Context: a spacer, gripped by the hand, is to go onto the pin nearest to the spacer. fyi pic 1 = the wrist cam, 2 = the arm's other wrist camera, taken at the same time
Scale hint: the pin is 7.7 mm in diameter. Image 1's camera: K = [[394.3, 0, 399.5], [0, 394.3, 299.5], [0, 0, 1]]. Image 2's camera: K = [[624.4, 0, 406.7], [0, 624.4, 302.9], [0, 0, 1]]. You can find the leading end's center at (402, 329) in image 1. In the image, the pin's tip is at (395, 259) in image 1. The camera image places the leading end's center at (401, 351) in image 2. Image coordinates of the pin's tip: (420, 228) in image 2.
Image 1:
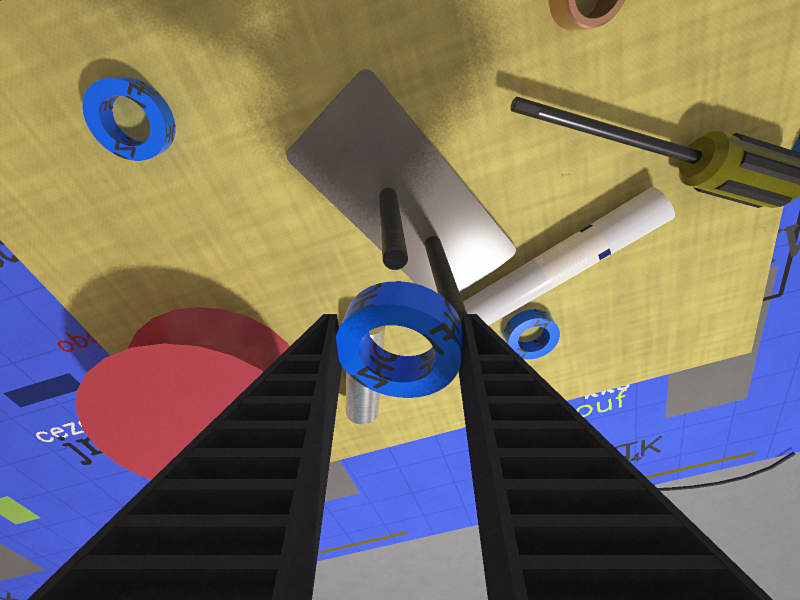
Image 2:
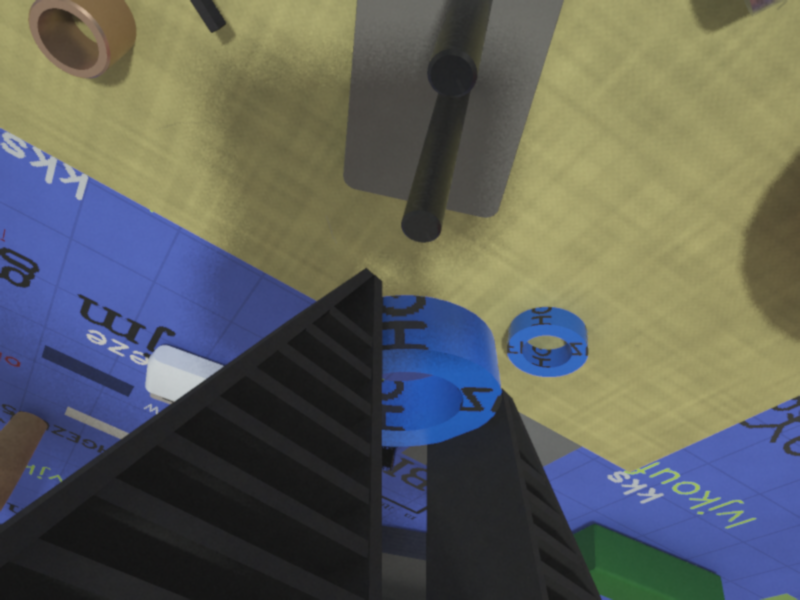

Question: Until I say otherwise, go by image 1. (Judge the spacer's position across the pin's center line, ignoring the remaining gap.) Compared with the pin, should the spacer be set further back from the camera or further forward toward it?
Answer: Further forward

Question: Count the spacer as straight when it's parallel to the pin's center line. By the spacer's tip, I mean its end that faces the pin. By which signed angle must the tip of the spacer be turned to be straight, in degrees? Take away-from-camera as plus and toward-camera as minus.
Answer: +3°

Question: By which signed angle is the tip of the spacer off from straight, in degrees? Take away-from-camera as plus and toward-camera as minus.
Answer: -3°

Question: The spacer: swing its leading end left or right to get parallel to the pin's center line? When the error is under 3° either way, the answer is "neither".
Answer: Left
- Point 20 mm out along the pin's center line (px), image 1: (399, 294)
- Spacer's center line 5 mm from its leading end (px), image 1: (399, 343)
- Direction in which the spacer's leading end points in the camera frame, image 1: [0.15, -0.59, 0.79]
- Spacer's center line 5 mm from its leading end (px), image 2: (402, 380)
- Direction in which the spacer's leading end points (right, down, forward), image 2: [-0.03, -0.79, 0.61]
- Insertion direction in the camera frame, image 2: [0.17, -0.70, 0.69]
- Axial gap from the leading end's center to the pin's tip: 0.0316 m
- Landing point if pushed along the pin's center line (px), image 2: (431, 222)
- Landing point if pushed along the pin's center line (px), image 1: (395, 267)
